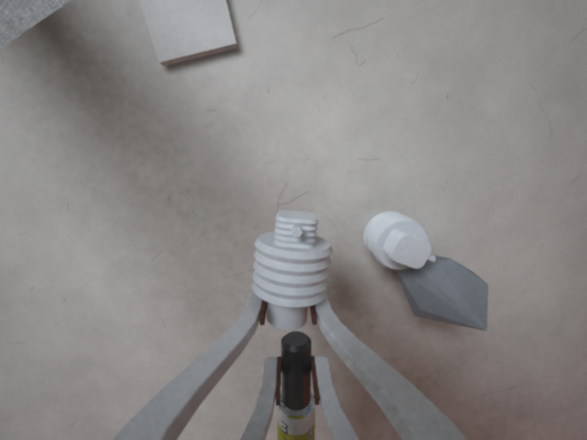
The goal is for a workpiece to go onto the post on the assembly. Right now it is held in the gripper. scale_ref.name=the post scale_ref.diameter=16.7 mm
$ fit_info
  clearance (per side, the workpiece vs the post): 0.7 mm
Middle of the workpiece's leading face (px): (286, 317)
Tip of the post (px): (296, 338)
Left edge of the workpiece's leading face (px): (266, 316)
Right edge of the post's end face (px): (307, 338)
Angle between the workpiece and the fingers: 89°
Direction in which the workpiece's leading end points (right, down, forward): [-0.09, 0.98, 0.19]
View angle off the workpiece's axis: 57°
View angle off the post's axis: 54°
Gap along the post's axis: 13 mm
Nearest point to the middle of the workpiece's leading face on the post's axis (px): (296, 316)
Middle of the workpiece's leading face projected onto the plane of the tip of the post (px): (286, 339)
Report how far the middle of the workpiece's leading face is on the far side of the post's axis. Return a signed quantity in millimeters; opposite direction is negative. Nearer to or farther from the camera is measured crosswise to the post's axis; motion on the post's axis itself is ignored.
-1
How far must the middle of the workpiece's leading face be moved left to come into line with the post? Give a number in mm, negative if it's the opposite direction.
-5
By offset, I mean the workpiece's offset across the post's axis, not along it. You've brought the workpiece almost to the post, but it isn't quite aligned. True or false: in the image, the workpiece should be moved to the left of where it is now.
False
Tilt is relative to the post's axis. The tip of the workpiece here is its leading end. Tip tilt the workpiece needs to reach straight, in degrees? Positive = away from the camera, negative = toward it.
-2°
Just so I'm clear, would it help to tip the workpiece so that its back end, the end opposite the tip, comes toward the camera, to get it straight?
No
